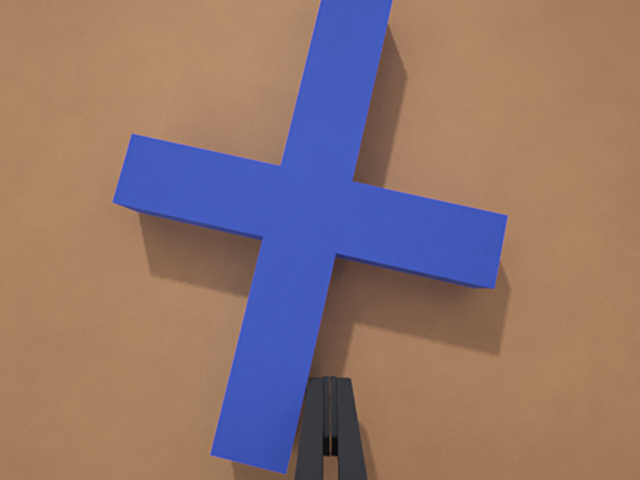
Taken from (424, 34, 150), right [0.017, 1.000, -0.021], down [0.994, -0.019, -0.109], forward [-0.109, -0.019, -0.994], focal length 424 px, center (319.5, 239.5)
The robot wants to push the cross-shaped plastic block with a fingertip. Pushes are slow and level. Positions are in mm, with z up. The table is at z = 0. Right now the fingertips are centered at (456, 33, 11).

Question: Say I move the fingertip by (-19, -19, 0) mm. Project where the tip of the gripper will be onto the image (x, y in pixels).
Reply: (268, 326)

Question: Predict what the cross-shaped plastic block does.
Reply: It slides, and turns clockwise by about 15° (seen from above).
